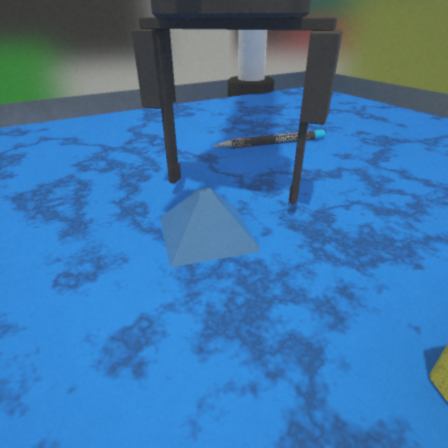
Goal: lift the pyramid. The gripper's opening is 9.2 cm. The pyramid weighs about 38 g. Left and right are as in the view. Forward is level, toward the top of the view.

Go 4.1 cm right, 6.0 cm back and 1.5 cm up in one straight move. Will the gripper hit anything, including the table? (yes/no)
yes
